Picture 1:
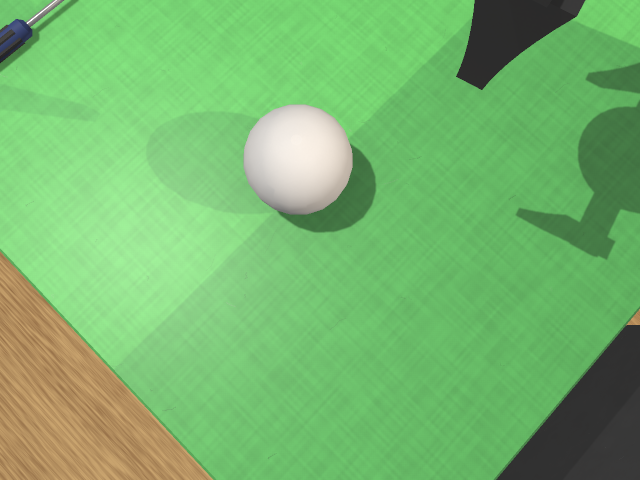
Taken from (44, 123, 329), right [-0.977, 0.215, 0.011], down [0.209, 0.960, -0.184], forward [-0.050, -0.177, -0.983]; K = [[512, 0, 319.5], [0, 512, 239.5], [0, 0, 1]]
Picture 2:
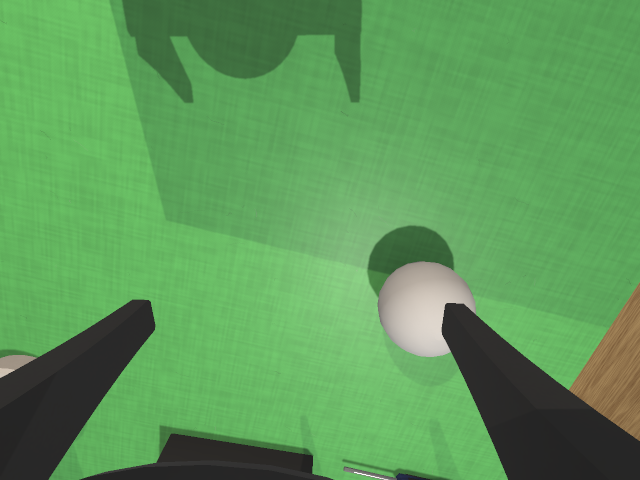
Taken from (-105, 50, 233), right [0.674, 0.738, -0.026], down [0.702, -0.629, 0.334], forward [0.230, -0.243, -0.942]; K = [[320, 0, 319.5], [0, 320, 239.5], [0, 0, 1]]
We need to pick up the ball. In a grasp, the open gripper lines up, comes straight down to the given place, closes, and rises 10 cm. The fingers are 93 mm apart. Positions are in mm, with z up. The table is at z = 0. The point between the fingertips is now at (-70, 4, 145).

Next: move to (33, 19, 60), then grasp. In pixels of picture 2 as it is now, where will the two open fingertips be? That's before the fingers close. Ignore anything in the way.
(364, 332) and (512, 334)

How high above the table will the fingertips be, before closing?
60 mm

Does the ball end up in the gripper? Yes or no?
No
